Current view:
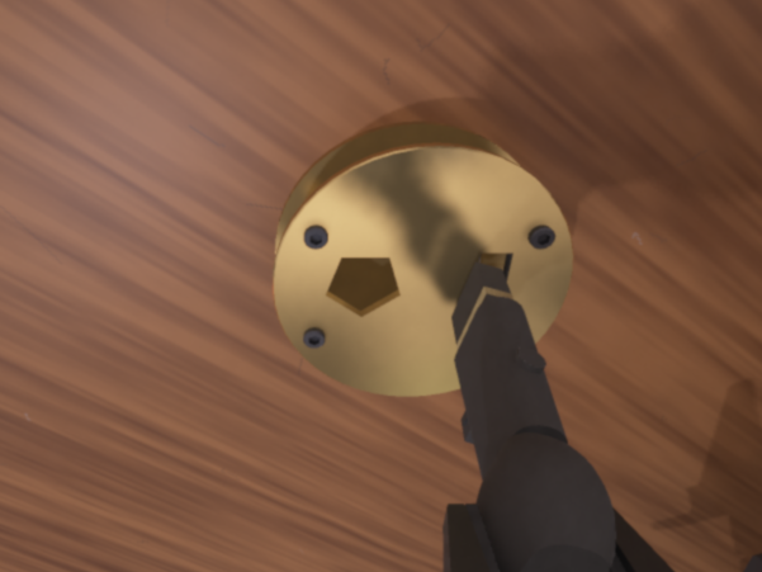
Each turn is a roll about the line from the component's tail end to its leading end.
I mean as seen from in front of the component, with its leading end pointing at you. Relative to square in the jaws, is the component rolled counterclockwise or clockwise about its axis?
counterclockwise
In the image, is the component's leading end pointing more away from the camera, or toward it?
away
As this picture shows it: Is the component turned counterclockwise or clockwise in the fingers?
clockwise
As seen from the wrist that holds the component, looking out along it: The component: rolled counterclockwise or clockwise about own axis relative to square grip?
clockwise
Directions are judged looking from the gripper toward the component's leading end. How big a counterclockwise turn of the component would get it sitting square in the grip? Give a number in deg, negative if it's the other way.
12.4
